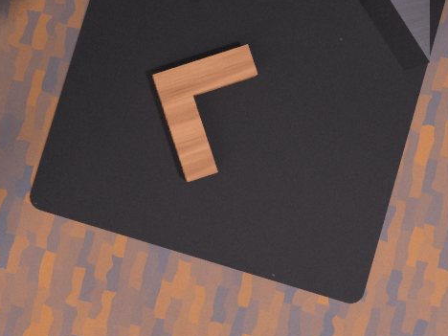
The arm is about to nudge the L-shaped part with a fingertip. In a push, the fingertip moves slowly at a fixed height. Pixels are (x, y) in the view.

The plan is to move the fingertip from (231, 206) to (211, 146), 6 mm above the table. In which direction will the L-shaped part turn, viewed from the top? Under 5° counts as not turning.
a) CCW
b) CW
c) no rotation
c
